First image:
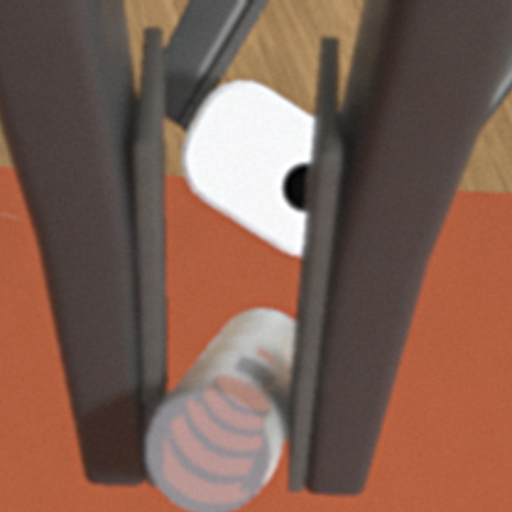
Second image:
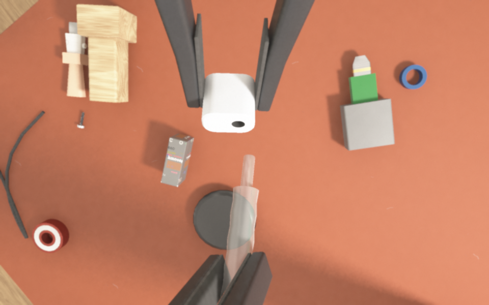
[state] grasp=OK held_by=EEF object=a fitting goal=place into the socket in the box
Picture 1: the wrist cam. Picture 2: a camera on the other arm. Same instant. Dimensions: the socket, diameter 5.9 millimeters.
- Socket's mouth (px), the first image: (305, 187)
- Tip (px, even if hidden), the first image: (273, 339)
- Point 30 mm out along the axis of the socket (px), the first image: (316, 202)
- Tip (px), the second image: (249, 156)
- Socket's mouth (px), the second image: (238, 124)
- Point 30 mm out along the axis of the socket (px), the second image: (236, 190)
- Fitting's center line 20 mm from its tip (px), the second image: (245, 197)
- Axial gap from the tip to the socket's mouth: 7.2 mm
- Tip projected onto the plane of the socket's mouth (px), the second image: (249, 142)
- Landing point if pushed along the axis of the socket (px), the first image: (272, 331)
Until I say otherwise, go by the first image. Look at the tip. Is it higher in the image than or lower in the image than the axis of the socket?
Lower
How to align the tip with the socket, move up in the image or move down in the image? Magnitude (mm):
17.4 mm up
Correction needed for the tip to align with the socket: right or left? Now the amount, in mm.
4.1 mm right
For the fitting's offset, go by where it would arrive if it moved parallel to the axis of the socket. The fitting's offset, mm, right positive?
-4.1 mm
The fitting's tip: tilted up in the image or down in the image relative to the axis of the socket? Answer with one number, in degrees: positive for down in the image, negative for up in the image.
0
